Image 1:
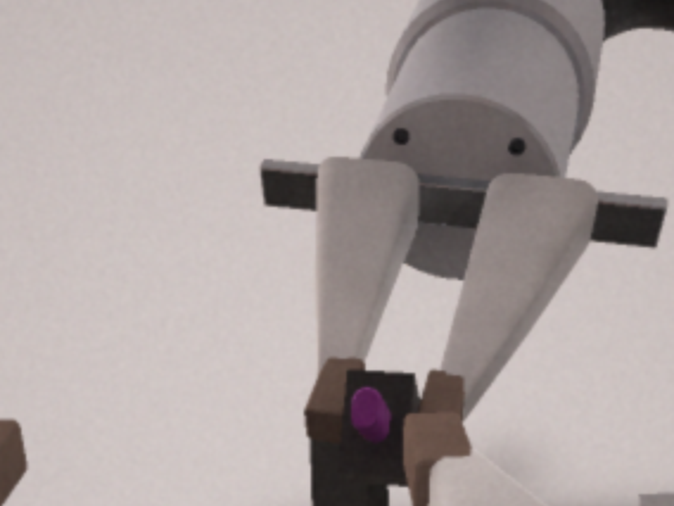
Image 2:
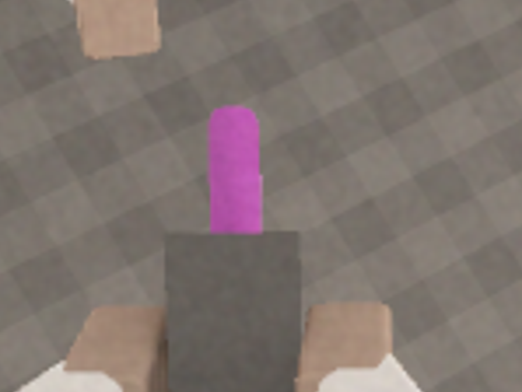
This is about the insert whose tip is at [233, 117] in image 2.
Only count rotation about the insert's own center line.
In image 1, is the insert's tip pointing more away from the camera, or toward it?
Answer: Toward
